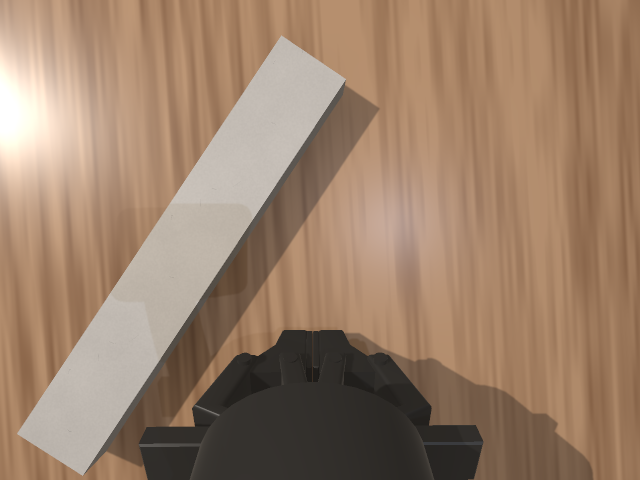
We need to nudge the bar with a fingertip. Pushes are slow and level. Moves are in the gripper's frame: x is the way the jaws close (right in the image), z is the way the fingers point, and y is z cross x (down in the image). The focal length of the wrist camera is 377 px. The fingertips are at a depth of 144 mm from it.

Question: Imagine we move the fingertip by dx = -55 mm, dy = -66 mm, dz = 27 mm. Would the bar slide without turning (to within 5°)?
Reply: No

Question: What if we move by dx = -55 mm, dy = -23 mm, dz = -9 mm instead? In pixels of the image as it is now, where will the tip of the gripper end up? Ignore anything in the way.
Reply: (148, 304)

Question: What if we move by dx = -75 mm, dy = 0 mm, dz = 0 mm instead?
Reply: (113, 342)

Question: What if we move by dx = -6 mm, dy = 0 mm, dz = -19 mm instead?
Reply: (293, 378)
